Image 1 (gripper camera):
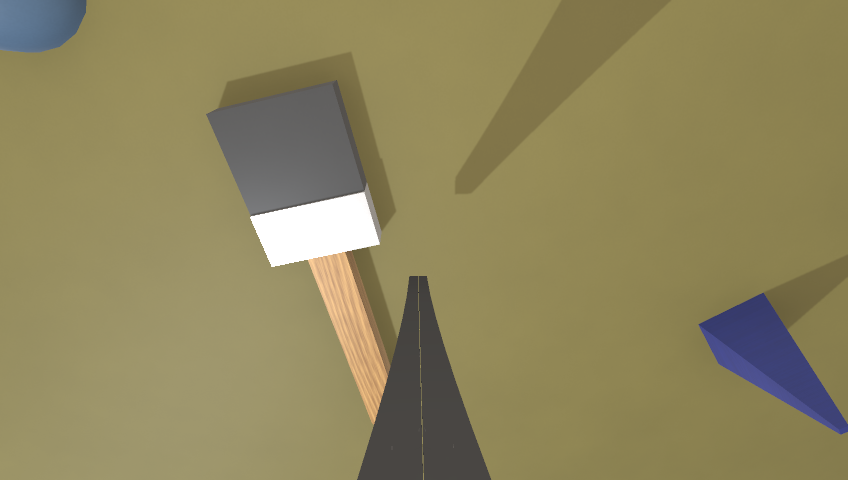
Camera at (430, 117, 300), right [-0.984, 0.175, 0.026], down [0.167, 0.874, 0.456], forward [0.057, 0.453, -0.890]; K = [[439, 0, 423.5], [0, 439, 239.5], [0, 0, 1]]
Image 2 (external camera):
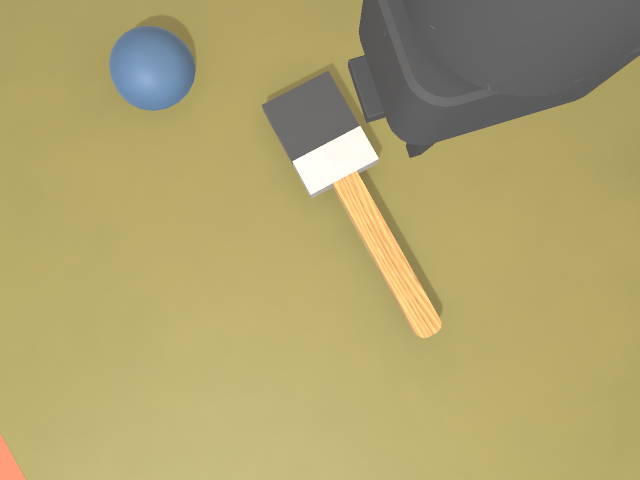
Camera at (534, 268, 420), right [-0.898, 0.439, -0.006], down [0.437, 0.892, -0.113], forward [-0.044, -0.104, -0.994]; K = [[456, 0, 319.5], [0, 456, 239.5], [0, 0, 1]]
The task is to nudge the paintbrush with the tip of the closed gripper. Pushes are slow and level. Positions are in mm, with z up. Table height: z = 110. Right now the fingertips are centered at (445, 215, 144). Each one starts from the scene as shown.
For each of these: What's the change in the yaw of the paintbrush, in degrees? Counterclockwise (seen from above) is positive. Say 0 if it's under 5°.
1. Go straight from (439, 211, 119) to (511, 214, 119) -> -20
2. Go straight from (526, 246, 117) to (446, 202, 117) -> 40
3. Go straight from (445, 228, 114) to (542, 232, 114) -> -45
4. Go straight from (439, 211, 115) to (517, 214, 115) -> -20
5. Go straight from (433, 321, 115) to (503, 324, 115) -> -13
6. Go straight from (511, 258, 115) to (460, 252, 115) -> 24
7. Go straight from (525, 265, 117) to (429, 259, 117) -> 38
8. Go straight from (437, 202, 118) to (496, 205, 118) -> 7
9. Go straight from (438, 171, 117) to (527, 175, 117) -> 34
